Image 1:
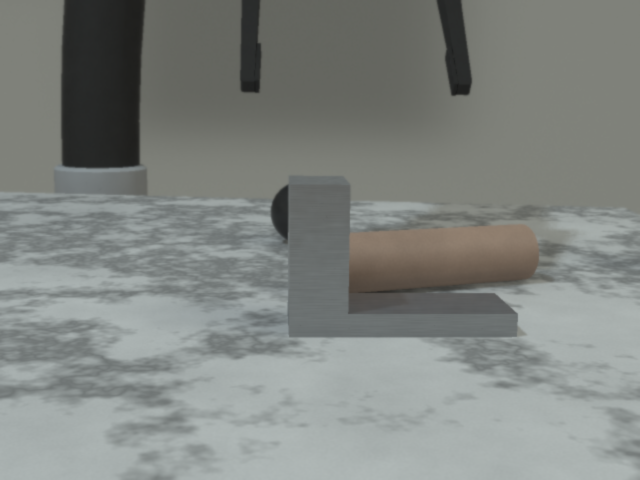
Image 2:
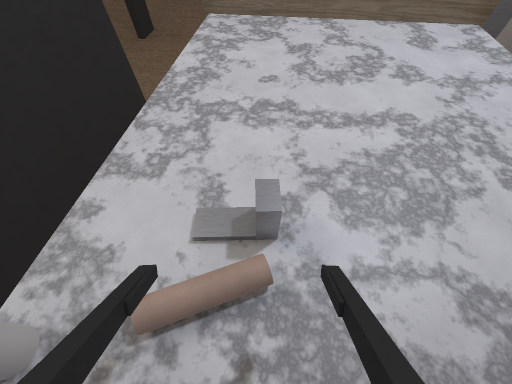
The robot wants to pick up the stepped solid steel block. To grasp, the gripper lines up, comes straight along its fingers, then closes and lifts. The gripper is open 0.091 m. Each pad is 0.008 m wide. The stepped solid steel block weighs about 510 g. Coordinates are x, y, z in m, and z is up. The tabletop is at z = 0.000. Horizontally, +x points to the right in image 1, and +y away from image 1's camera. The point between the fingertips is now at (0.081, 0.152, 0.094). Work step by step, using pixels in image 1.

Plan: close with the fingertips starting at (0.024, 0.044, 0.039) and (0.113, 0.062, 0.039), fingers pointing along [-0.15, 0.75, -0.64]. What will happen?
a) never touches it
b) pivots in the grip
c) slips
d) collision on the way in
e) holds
Open fingertips: (203, 239) and (448, 235)
Their height above the table: 0.039 m
Way in: clear.
Between the pads: nothing. They close 0.001 m short of it.
Answer: a
